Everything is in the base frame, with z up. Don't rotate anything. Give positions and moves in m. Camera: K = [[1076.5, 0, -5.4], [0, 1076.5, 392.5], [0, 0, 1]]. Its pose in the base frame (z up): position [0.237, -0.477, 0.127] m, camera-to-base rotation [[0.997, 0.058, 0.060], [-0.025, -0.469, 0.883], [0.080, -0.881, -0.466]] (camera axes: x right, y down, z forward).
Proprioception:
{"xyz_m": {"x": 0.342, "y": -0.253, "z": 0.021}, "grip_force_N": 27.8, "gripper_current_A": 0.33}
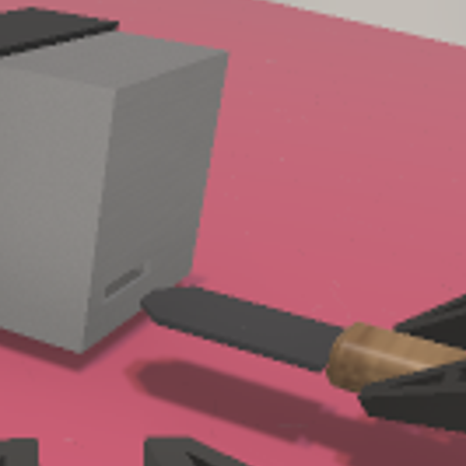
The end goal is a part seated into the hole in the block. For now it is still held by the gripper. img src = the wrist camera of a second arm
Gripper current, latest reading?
0.33 A
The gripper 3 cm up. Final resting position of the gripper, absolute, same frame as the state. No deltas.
{"x": 0.342, "y": -0.253, "z": 0.051}
